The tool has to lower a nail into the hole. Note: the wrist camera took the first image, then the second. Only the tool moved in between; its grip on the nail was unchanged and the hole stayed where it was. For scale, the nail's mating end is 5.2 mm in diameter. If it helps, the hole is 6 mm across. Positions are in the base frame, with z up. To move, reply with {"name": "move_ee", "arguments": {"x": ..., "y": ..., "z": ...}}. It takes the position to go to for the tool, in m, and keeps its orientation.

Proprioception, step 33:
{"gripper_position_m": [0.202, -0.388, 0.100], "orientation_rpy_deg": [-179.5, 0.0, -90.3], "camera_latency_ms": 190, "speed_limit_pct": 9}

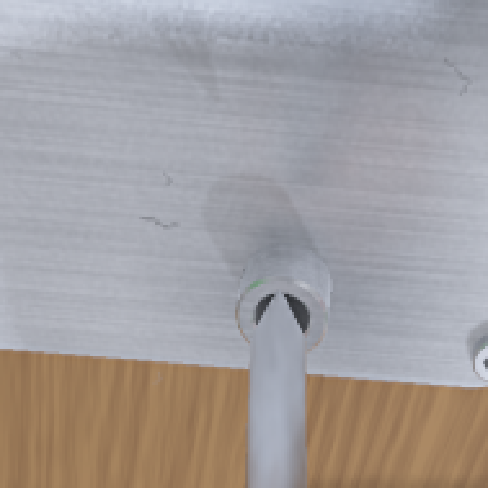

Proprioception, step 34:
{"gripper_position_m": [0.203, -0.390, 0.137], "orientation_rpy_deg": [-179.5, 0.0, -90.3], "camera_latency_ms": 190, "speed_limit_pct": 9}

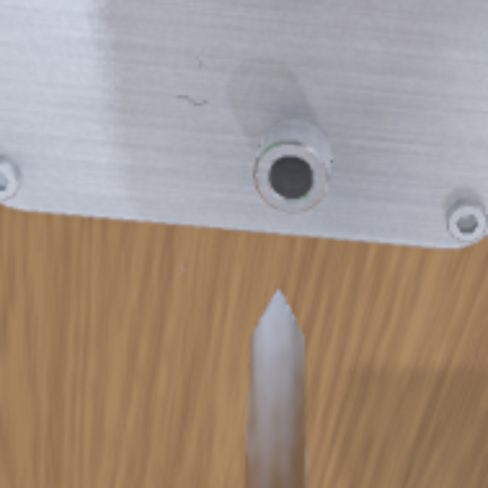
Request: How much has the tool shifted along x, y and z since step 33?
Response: [0.001, -0.002, 0.037]
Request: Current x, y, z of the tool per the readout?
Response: [0.203, -0.390, 0.137]
